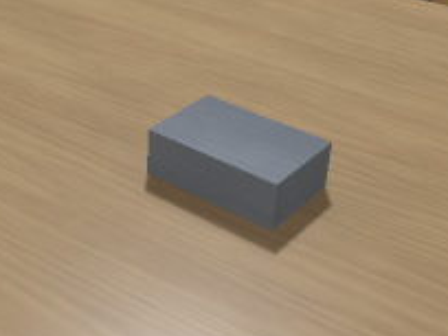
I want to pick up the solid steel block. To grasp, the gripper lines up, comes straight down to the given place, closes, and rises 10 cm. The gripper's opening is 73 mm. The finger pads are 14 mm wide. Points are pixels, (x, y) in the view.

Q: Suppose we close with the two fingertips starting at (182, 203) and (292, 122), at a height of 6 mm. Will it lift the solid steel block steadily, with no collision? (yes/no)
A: yes
